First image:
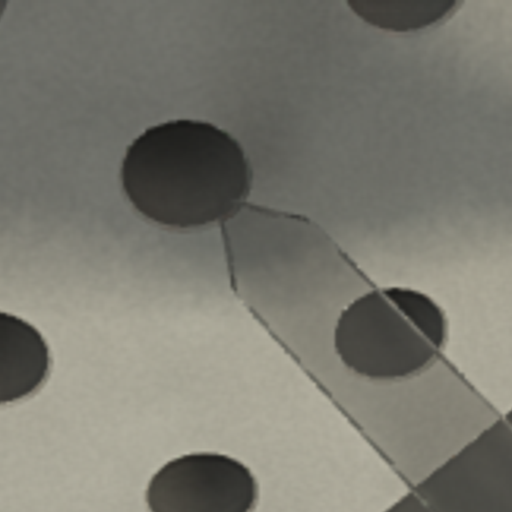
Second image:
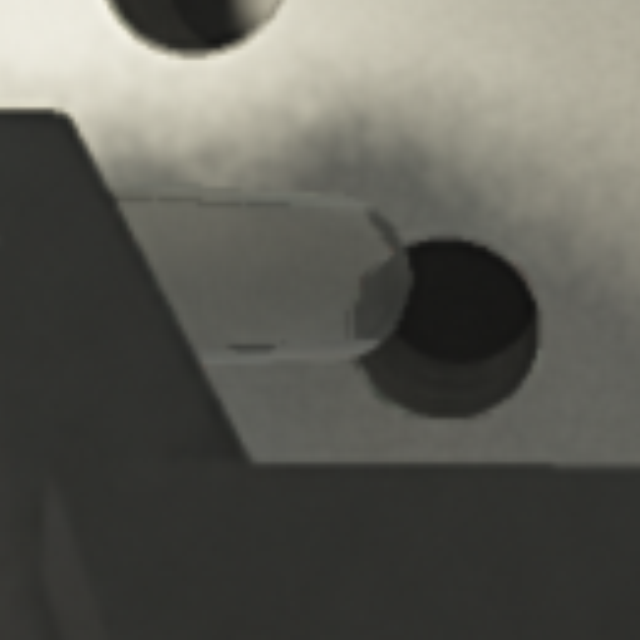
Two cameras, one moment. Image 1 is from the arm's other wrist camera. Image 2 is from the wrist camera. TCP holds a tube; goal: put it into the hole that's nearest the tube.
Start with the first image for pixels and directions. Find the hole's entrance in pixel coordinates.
[185, 177]
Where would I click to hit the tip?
[230, 211]
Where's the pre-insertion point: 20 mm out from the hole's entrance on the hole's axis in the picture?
[210, 296]
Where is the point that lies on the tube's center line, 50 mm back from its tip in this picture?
[496, 495]
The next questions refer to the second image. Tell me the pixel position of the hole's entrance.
[445, 329]
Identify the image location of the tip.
[392, 278]
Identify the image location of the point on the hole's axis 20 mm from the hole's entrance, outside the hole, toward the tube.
[437, 355]
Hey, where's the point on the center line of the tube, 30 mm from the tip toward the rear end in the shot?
[194, 275]
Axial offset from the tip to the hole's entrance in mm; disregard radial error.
2.1 mm
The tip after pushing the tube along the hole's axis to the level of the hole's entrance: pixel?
[393, 276]
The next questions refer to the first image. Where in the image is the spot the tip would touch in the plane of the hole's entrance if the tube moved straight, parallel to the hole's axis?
[227, 200]
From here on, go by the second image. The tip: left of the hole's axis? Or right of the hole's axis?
left
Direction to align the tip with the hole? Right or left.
right
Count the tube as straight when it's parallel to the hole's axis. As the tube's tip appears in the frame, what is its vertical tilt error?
Tip tilted down
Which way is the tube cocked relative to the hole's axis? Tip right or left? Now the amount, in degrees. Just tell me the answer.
right, 21 degrees
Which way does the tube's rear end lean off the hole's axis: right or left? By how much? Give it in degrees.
left, 21 degrees
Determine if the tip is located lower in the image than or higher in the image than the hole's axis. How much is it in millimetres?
higher, 3.7 mm
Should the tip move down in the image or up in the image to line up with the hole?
down
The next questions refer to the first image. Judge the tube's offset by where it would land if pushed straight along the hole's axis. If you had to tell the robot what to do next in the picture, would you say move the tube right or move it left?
I'd say move it left.
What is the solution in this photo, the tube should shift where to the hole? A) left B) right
A
